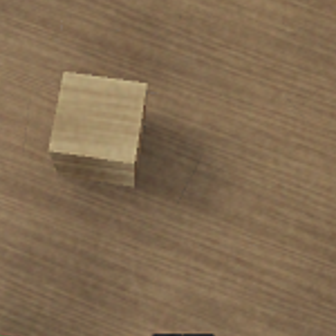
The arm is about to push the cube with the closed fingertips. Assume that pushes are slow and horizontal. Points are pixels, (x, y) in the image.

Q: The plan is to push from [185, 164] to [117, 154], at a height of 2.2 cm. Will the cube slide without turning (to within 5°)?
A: No
